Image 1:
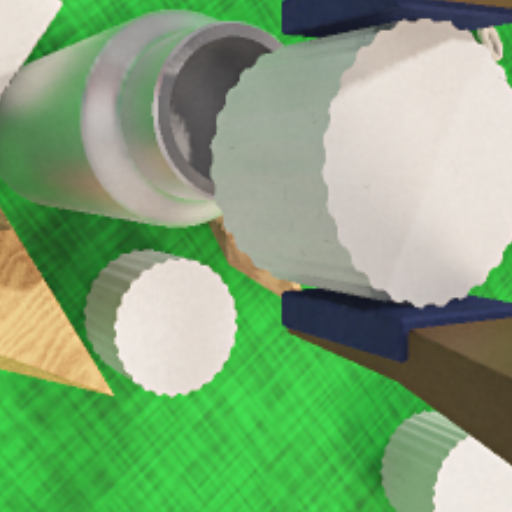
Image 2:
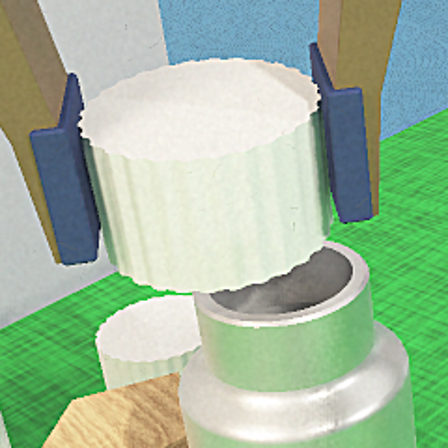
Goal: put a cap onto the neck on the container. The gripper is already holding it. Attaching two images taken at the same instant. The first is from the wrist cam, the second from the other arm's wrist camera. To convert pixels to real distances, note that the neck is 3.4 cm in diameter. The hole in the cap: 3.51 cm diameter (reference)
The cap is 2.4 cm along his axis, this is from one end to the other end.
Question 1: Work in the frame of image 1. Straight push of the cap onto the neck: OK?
No. Tilt the cap's tail end 5 deg closer to the camera, pivoting on its leading end. Move the cap 9.8 mm up in the image and 4.5 mm closer to the camera. Then guide it straight on.
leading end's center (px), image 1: [309, 163]
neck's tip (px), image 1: [237, 111]
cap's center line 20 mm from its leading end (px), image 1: [406, 162]
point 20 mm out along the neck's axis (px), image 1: [305, 103]
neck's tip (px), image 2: [280, 276]
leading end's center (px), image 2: [220, 228]
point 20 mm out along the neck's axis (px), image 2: [267, 181]
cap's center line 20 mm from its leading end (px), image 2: [204, 129]
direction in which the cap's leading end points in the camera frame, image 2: [0.05, 0.85, 0.52]
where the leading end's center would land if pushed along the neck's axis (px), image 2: [232, 297]
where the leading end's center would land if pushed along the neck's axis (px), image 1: [260, 163]
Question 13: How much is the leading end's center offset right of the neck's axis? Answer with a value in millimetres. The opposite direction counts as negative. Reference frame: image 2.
-9.6
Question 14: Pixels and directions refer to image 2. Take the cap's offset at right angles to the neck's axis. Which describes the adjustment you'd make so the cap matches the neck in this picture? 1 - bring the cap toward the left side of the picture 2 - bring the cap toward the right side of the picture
2
